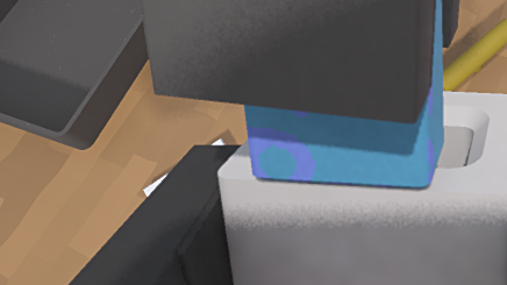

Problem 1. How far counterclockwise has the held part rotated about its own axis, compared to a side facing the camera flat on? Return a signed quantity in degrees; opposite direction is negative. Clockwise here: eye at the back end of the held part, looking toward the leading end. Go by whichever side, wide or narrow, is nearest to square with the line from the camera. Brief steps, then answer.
Across its leading end, its midline runs from (276, 157) to (431, 166)
Square to the camera, that would run from (269, 172) to (432, 151)
So it's rolled about 20° clockwise
Final answer: -20
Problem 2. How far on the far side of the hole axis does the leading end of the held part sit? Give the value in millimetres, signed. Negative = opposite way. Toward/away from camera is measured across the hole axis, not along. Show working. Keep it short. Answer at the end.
Leading end at (353, 161), hole at (389, 130)
Gap along the axis ≈ 0.8 mm
Pushed straight in, it lands at (353, 168)
Its miss has a component of 33.2 px closer to the camera
Scale that way ≈ 4.32 px/mm
Offset = 33.2 / 4.32 = 7.7 mm
Final answer: -7.7
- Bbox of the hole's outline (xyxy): [291, 106, 475, 159]
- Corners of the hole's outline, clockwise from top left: (325, 106), (475, 113), (464, 159), (291, 150)
